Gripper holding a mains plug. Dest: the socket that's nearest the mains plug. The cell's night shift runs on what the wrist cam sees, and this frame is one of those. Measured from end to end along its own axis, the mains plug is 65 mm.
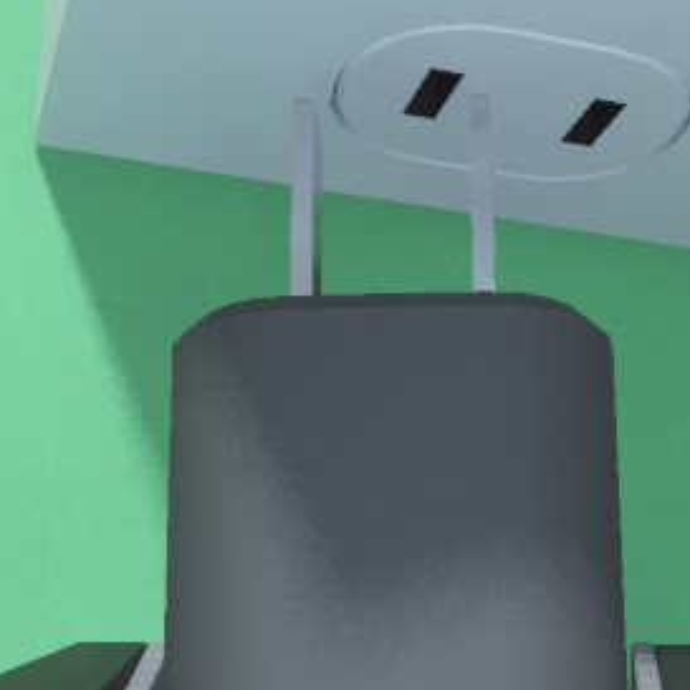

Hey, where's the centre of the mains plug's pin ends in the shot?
(394, 114)
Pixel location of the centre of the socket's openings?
(514, 109)
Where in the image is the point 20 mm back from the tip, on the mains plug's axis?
(396, 370)
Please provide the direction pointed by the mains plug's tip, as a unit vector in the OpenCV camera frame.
[-0.03, -0.96, 0.28]
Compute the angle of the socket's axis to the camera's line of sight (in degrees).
62 degrees
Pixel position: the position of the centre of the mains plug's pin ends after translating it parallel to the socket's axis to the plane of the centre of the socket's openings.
(394, 96)
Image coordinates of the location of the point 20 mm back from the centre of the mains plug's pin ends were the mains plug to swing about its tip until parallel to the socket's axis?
(387, 370)
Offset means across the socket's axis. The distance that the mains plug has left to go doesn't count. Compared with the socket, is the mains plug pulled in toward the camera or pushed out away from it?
Pulled in
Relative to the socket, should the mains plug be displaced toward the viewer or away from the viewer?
Away from the viewer
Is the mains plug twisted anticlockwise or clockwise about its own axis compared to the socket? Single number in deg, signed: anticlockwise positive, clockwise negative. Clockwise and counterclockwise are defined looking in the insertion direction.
20
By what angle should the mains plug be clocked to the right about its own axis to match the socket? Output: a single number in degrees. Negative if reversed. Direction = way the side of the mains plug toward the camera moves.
20
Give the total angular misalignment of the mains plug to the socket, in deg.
2 degrees
